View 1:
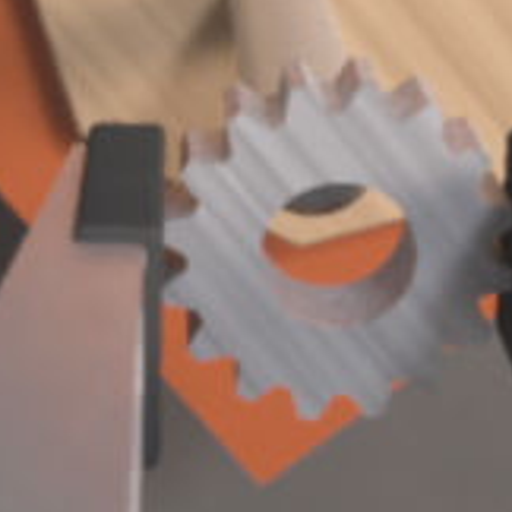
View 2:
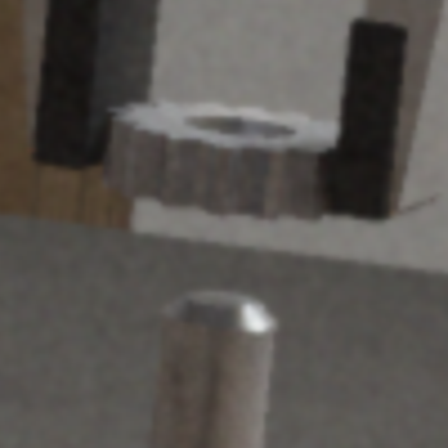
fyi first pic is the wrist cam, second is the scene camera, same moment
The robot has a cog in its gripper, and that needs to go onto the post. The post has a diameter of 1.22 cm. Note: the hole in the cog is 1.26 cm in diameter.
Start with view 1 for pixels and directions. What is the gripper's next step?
It's lined up and straight, so guide it straight on.
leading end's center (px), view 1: [329, 217]
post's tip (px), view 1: [316, 164]
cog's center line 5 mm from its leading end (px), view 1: [335, 243]
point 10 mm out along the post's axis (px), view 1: [326, 209]
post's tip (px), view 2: [221, 299]
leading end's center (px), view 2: [232, 193]
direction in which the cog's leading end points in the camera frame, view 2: [-0.10, 0.98, 0.17]
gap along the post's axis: 11.7 mm
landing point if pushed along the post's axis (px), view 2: [221, 299]
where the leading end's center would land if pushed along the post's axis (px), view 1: [316, 164]
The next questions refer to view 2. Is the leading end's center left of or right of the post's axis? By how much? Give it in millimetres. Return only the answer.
0.0 mm
